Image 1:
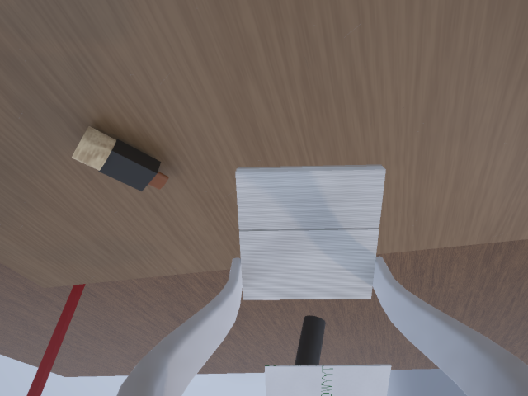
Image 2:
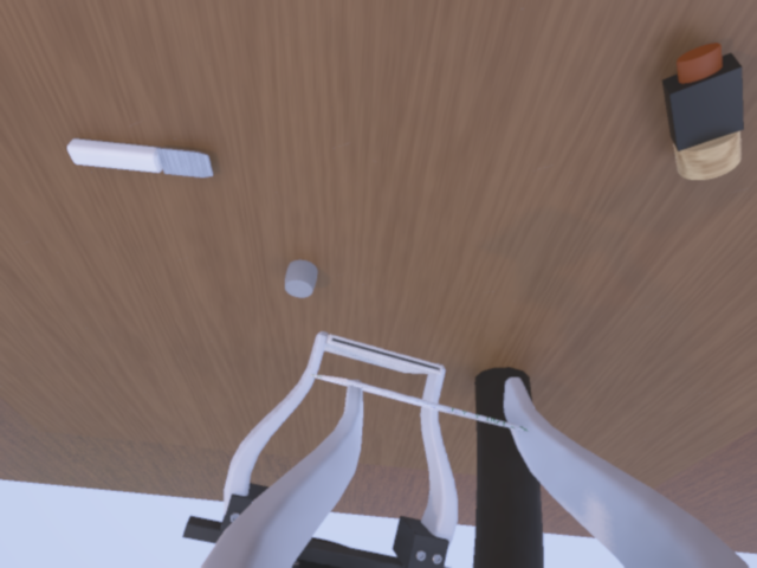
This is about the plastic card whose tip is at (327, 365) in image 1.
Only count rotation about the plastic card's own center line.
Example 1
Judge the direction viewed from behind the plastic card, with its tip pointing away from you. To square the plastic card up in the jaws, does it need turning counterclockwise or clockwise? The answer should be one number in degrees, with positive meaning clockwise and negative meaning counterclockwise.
-16

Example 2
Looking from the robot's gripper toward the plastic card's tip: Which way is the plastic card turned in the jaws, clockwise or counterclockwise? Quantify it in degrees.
Clockwise, 16°
